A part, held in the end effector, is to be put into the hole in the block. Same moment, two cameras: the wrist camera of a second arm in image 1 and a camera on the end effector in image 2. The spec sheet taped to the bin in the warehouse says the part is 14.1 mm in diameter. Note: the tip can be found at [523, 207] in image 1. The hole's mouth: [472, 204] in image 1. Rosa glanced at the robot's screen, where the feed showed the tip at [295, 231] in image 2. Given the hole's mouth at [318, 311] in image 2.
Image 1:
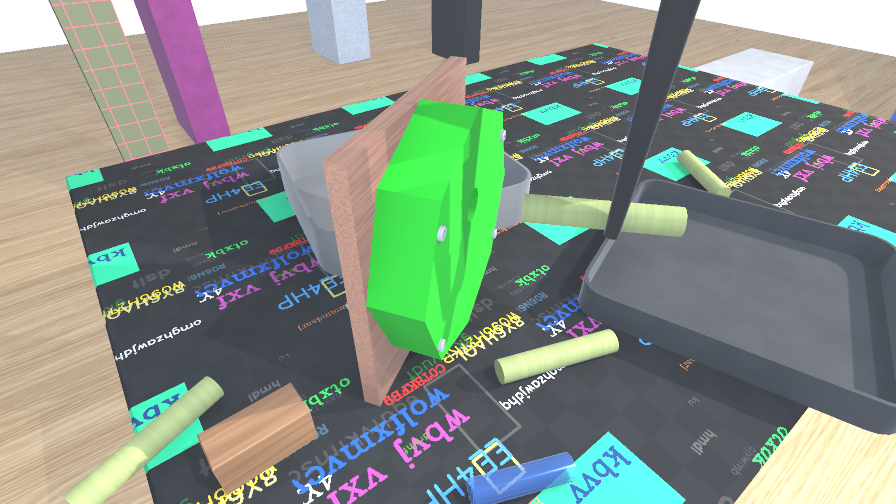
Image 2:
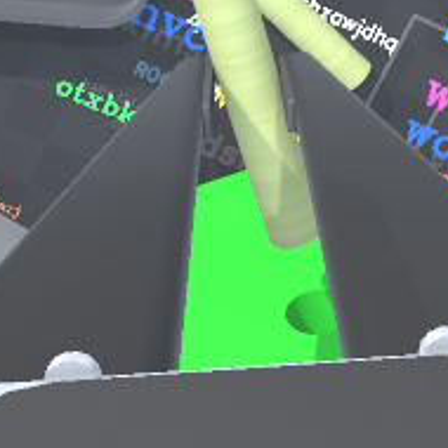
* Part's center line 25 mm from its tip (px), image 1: [575, 212]
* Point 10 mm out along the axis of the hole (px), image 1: [492, 208]
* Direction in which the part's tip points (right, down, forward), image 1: [-0.98, -0.11, 0.16]
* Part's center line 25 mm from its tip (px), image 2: [268, 144]
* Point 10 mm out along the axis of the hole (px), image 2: [314, 277]
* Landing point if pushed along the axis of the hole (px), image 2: [306, 317]
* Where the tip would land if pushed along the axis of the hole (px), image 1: [474, 198]

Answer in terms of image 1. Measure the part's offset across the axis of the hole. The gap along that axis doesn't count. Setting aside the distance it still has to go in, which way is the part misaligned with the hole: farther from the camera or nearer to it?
Farther

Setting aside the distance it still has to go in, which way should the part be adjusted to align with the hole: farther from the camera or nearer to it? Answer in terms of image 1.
Nearer

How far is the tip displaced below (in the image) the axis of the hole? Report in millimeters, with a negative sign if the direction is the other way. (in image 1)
-3.2

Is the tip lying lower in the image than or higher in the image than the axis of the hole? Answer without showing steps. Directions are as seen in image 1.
Higher

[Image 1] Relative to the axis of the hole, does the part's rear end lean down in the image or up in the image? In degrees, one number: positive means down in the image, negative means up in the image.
-6

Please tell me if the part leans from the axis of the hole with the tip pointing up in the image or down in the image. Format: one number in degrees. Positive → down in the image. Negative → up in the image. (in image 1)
6

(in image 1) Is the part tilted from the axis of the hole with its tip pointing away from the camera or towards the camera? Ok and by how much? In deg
7 deg towards

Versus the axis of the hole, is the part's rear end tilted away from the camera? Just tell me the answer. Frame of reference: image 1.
Yes
